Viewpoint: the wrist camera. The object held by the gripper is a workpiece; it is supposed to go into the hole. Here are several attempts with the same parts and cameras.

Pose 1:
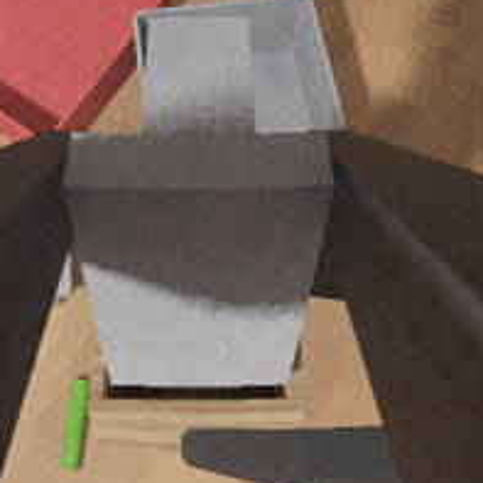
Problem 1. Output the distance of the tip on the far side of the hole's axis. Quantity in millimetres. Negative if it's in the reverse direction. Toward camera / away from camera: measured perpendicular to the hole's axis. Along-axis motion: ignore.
0.5
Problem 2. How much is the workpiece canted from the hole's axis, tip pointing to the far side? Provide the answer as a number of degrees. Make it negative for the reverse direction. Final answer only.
0.0

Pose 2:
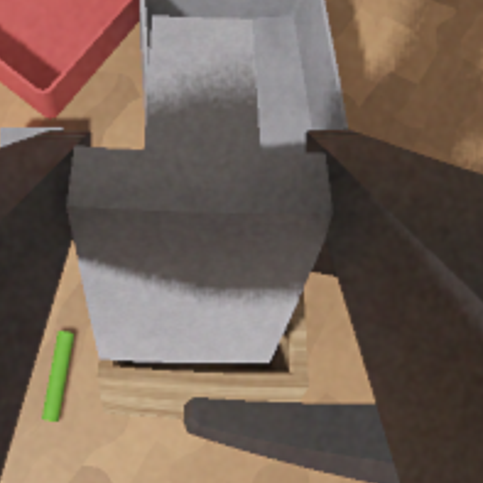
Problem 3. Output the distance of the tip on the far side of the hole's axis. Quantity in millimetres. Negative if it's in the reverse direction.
-1.1
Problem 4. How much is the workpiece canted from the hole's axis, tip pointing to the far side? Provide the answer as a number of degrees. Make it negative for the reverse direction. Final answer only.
3.0

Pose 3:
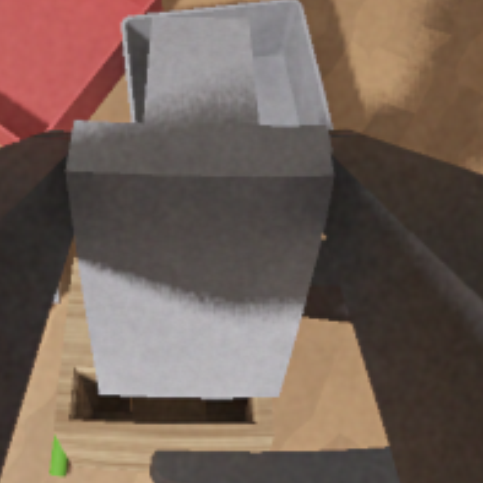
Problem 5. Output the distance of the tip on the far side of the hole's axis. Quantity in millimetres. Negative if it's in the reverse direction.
2.0
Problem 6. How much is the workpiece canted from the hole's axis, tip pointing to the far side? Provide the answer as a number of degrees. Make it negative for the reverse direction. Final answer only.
-3.7

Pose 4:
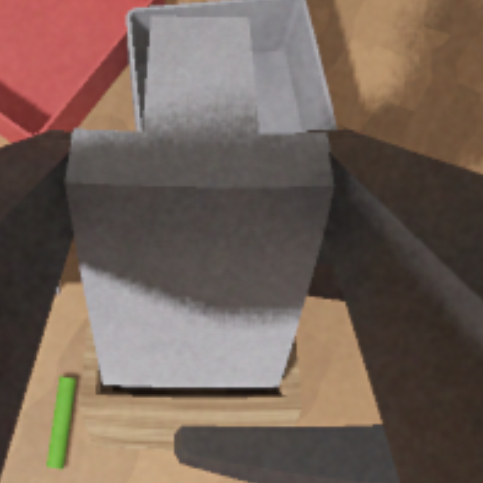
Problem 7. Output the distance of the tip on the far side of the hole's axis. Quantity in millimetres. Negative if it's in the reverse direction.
0.0
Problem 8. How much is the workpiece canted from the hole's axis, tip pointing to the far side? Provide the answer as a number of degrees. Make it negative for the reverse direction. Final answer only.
-0.4

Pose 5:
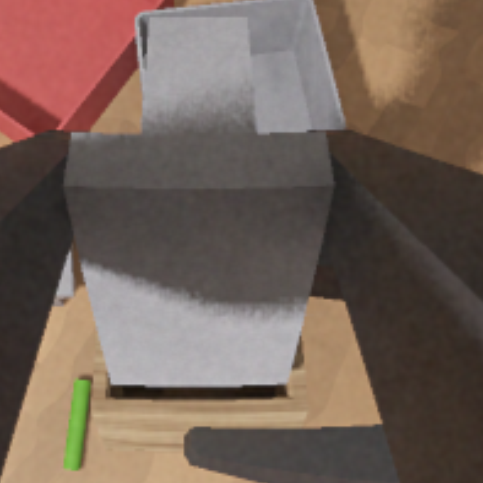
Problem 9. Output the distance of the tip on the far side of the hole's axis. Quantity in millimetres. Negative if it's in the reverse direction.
0.0
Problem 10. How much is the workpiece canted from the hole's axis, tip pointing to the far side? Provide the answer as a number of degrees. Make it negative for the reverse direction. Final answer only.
0.0

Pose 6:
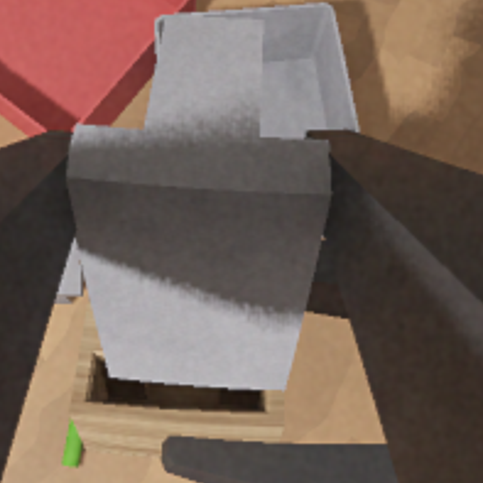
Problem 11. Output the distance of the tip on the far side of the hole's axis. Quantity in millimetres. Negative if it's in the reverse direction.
1.3
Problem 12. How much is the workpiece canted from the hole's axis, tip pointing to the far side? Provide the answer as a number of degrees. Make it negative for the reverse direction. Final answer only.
0.0

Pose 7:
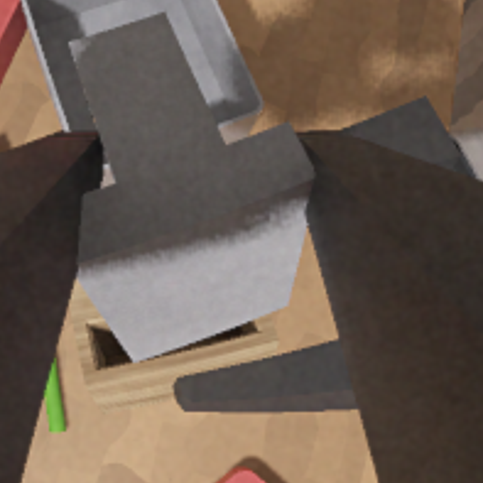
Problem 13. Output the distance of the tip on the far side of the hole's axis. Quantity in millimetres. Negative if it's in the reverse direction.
-2.0
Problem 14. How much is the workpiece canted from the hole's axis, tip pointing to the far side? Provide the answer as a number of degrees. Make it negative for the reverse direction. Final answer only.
6.8

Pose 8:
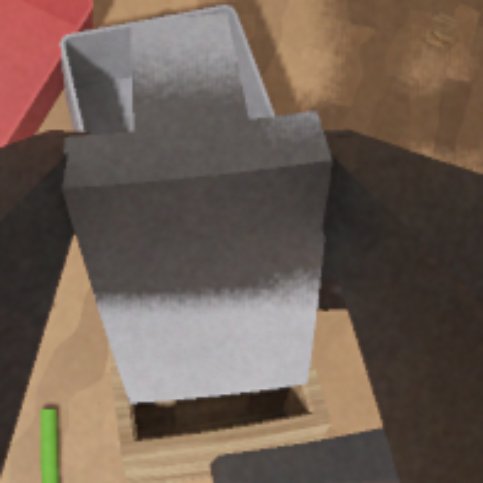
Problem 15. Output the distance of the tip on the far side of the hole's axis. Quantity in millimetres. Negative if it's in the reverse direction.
2.3
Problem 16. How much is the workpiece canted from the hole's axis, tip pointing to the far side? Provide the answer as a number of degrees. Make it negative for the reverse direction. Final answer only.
-2.3
